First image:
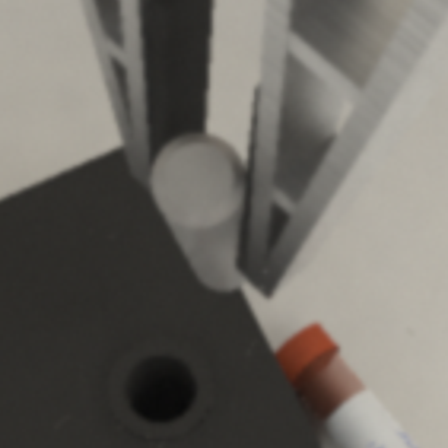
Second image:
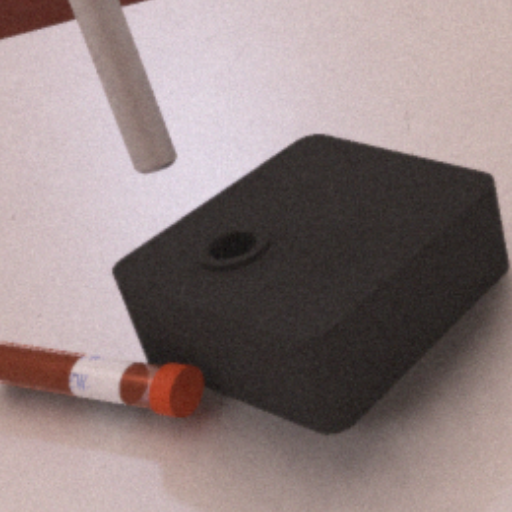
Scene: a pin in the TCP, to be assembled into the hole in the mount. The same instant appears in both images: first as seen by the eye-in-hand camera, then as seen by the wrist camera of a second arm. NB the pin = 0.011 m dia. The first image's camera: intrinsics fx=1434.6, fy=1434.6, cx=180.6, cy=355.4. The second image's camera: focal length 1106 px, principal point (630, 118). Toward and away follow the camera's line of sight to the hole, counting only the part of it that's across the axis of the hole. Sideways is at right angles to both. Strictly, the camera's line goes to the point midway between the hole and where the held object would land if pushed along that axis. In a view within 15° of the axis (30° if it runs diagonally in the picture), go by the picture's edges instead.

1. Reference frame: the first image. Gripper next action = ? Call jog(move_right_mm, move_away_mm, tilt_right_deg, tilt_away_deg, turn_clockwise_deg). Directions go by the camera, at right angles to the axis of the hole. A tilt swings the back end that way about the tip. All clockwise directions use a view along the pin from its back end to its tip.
jog(-15.5, -9.5, 3, 15, 0)

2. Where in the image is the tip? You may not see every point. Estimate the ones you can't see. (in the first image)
(224, 260)

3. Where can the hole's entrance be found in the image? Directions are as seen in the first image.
(160, 388)

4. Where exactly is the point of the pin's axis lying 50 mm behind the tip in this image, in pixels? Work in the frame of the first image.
(212, 221)

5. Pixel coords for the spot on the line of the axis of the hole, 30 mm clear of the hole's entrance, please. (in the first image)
(147, 339)

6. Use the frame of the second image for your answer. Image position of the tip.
(158, 168)

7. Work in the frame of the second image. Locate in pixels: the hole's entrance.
(232, 244)

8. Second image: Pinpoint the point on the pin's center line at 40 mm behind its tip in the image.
(103, 23)

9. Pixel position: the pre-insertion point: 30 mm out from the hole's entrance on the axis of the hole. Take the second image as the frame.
(204, 157)

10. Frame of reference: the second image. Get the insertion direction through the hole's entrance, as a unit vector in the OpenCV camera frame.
[0.09, 0.87, 0.48]

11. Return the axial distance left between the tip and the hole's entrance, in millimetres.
38 mm

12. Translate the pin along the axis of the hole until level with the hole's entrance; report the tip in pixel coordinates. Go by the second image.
(198, 282)

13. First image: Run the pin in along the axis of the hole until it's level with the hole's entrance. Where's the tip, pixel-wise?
(230, 330)
